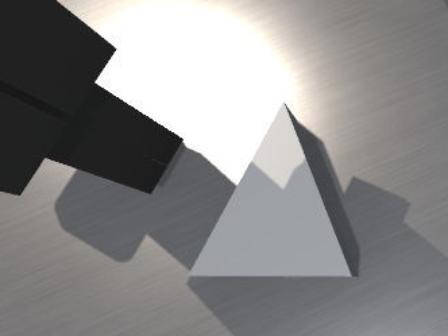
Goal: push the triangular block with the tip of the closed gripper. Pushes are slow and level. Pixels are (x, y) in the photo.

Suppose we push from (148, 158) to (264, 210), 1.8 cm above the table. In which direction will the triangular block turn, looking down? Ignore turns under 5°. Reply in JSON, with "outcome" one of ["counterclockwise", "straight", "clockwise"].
{"outcome": "straight"}
